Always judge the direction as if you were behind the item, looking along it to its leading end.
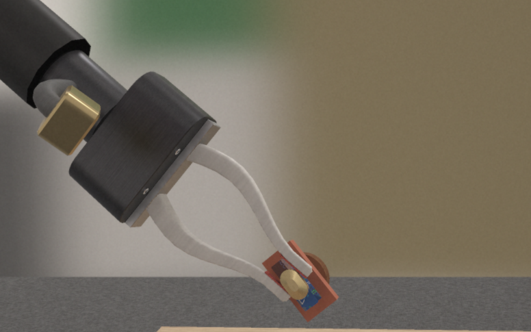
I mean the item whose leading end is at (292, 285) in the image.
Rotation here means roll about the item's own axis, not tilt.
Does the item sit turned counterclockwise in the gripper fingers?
Yes
